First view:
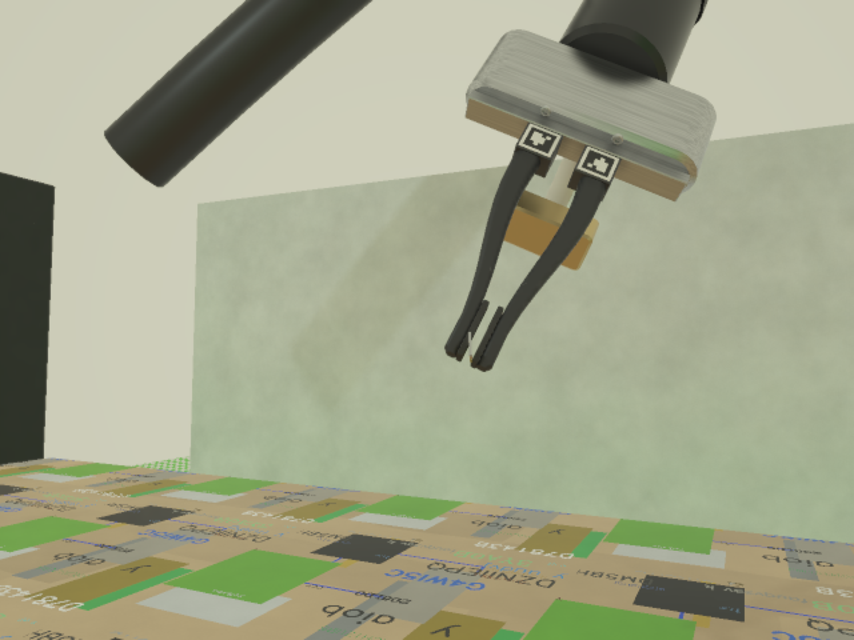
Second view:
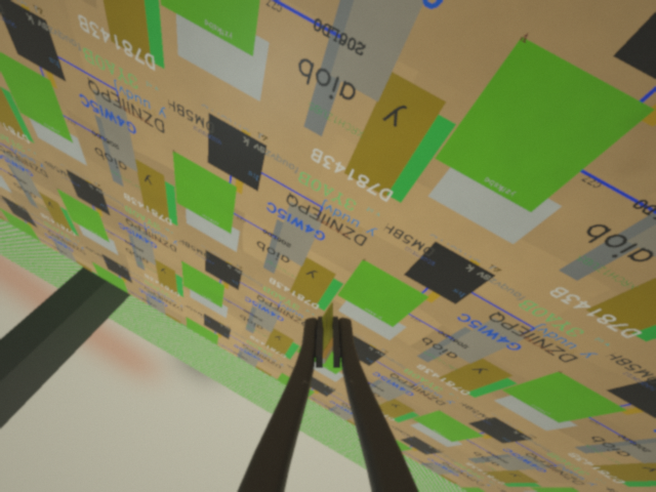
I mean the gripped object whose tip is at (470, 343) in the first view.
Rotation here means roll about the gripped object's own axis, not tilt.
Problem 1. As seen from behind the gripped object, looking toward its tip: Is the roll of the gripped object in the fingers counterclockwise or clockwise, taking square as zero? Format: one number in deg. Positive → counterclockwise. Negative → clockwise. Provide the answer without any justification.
-27
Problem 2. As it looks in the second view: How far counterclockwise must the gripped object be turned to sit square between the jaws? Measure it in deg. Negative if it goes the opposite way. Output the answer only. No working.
27
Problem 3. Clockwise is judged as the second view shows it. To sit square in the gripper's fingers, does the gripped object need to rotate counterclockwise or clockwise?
Counterclockwise
